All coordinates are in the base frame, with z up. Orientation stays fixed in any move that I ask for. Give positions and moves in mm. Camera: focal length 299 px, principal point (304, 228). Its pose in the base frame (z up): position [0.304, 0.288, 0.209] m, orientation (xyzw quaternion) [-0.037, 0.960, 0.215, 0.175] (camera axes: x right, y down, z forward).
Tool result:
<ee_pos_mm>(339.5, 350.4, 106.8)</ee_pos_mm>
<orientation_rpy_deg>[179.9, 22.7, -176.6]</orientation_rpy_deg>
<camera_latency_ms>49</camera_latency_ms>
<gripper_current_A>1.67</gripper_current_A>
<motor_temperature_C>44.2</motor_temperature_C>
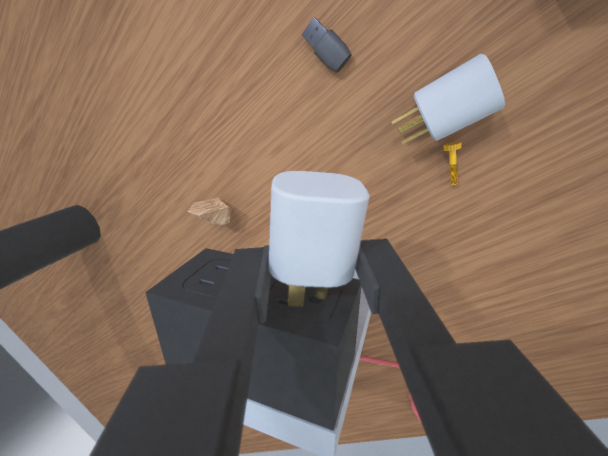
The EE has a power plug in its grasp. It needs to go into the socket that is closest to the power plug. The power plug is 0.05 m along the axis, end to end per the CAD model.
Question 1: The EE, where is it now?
(339.5, 350.4, 106.8)
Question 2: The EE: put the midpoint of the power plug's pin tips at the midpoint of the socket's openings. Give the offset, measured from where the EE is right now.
(2.3, 0.8, -0.2)
